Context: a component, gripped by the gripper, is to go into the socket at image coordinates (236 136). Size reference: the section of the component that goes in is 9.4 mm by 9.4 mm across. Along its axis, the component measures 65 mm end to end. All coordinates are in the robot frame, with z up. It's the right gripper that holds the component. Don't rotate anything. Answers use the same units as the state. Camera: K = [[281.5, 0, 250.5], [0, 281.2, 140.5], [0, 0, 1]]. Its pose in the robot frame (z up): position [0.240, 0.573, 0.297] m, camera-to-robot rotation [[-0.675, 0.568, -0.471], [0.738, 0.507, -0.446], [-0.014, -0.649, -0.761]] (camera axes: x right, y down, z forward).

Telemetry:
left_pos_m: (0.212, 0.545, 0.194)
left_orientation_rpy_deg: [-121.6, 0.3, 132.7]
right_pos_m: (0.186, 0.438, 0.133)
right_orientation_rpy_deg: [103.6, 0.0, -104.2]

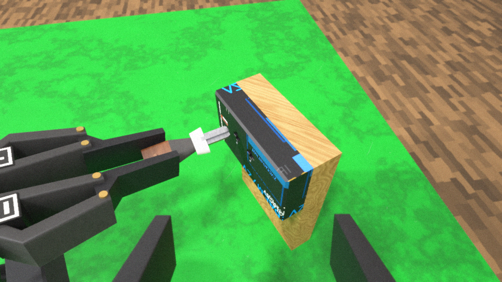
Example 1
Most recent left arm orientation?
[-121.6, 0.3, 132.7]
